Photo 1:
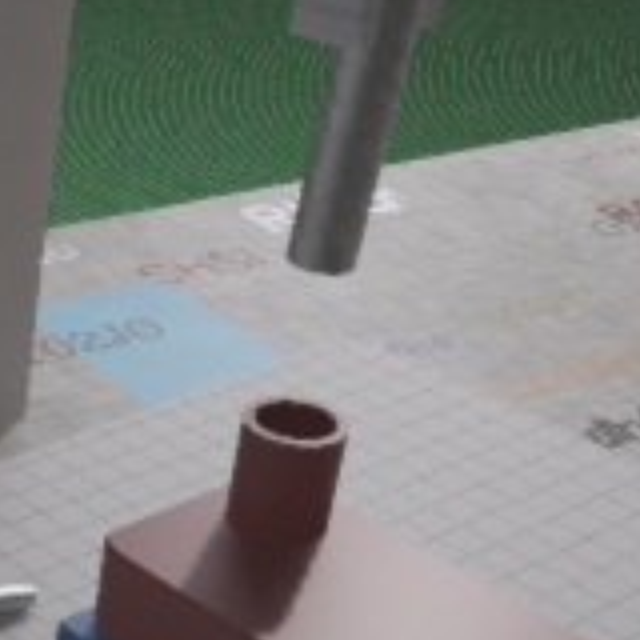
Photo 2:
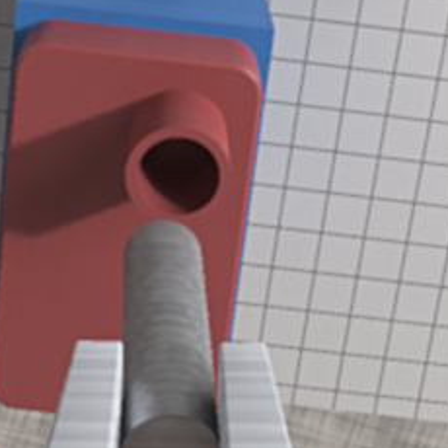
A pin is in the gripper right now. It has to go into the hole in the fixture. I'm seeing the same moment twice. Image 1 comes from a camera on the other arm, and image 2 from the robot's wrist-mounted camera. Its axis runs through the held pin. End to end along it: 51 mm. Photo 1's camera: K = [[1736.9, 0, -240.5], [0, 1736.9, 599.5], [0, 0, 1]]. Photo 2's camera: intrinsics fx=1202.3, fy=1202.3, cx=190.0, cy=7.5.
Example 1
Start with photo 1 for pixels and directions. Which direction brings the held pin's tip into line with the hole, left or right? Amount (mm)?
1 mm right

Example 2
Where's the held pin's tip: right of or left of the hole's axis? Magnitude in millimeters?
1 mm left

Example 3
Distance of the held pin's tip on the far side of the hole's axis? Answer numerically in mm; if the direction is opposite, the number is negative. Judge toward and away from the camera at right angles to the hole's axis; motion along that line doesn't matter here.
-2

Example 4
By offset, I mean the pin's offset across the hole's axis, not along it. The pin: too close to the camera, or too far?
Too close

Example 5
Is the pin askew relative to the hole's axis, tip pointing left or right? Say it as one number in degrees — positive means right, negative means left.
-3

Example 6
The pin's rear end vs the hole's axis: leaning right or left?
Right
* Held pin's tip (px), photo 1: [320, 261]
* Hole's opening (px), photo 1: [296, 420]
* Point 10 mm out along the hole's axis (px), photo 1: [305, 372]
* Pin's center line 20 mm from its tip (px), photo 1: [347, 152]
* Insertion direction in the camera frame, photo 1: [0.00, 0.83, 0.57]
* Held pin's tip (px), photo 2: [162, 255]
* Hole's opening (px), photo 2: [178, 176]
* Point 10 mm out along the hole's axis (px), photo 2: [178, 198]
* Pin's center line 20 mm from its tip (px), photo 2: [164, 321]
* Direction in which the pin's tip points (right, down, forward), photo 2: [-0.04, -0.28, 0.96]
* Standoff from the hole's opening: 33 mm
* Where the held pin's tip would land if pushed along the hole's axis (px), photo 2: [164, 176]
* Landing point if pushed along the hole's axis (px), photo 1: [288, 424]
